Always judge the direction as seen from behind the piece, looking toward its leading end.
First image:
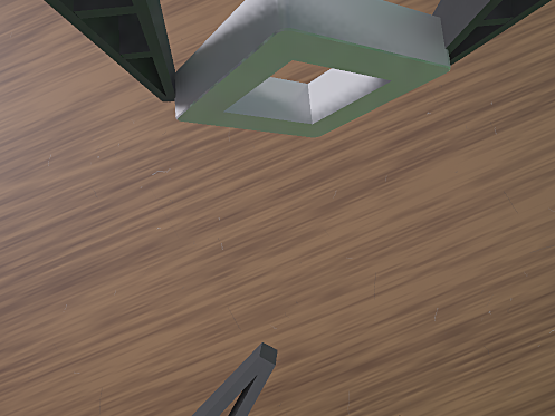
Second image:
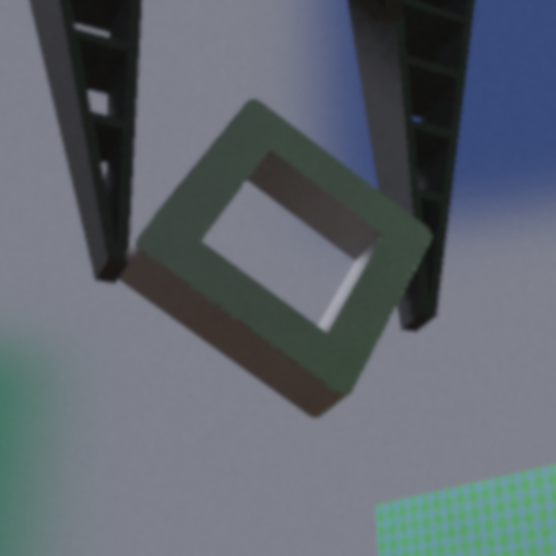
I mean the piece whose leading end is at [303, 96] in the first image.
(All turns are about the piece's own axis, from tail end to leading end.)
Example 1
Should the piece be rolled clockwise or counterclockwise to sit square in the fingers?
clockwise
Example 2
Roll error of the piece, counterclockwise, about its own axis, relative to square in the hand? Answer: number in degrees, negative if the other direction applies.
31
